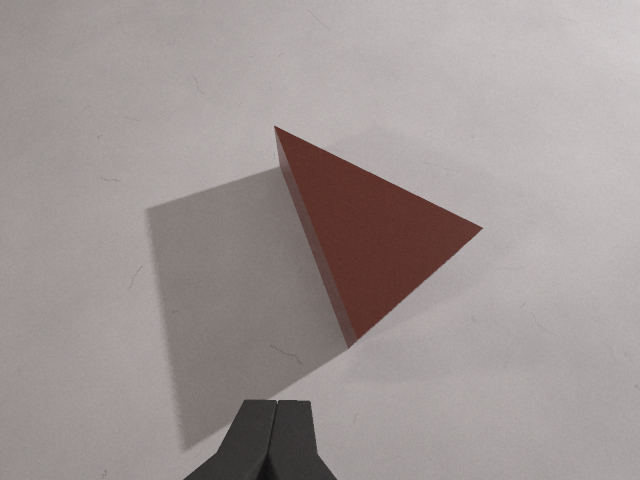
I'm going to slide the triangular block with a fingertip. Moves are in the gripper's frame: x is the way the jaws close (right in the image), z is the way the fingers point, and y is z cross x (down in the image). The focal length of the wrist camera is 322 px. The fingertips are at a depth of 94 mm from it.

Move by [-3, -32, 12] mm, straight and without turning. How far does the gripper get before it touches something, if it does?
All the way

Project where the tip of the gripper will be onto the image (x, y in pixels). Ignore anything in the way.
[272, 295]
